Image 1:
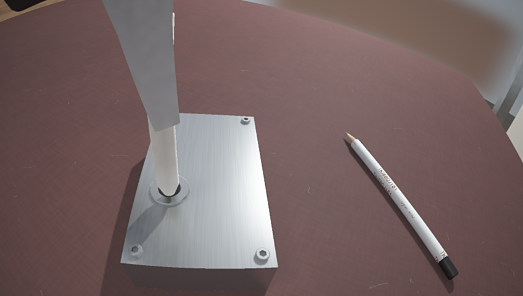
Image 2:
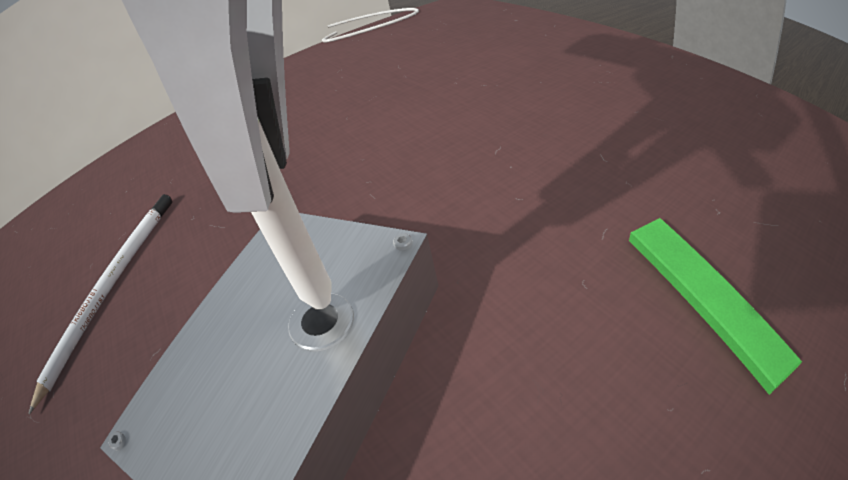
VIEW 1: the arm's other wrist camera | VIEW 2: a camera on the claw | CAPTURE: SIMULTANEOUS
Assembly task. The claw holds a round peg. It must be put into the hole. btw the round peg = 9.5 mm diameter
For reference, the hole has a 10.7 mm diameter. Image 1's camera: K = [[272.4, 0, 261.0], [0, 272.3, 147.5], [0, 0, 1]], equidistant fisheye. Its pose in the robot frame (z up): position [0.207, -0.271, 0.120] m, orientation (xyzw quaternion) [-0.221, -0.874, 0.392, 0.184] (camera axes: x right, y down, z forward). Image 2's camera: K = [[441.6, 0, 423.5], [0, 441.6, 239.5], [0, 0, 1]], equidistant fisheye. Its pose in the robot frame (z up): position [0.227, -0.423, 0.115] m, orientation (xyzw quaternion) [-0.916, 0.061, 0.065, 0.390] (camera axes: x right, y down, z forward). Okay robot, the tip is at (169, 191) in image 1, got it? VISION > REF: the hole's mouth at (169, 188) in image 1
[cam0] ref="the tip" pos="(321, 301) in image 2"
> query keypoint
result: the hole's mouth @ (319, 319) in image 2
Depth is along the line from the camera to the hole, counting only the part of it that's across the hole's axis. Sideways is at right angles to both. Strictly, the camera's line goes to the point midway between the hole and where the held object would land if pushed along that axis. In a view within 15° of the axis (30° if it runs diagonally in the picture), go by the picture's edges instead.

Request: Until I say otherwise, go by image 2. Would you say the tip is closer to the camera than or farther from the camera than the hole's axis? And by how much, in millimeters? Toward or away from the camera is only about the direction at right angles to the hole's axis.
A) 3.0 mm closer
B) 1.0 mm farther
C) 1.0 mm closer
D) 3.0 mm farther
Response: D
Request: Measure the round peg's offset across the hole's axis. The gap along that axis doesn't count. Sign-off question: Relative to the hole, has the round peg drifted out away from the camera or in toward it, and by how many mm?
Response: Out away from the camera, 3.0 mm
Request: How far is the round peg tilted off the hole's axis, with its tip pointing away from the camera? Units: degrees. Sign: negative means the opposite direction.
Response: 0
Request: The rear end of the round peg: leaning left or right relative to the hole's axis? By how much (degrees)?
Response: 0°
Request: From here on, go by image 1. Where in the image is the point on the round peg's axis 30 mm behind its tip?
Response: (162, 136)
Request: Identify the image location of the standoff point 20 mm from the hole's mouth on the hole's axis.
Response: (165, 155)
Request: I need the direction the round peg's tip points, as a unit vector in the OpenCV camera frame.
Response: [-0.15, 0.77, 0.62]
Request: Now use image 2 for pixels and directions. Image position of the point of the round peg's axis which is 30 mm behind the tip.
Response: (278, 218)
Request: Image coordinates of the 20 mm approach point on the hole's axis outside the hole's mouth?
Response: (291, 269)
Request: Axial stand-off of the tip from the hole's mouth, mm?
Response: 2.6 mm
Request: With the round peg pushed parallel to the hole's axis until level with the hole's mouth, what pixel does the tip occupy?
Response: (324, 307)
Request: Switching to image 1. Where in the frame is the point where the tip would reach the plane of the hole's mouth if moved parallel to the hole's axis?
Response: (169, 195)
